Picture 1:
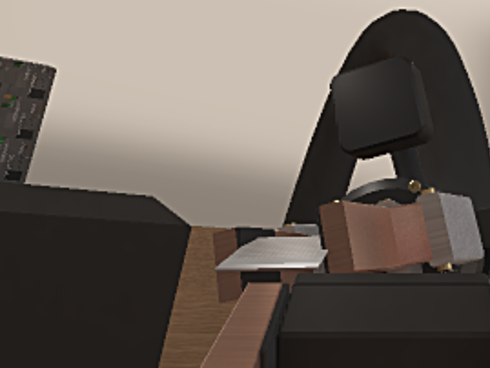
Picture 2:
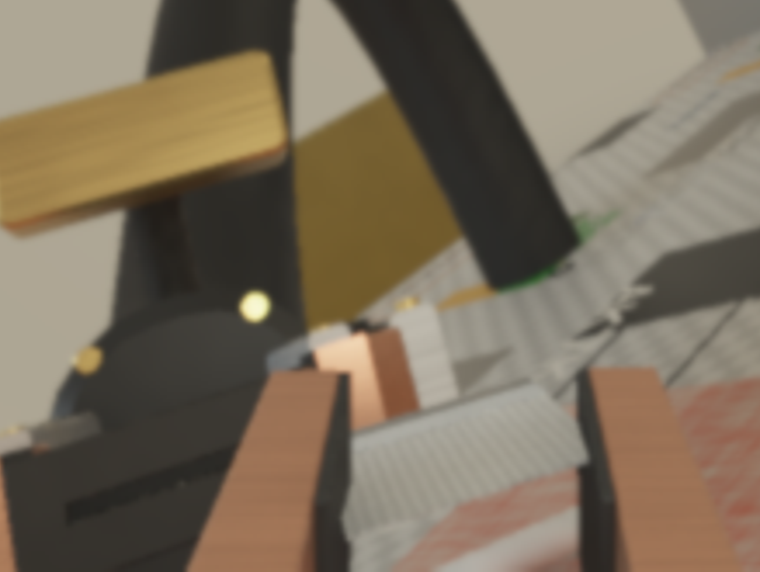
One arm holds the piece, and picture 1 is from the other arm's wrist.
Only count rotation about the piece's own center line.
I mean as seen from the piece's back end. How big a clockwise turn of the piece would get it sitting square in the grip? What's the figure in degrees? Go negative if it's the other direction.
14
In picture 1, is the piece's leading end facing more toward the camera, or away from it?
Toward
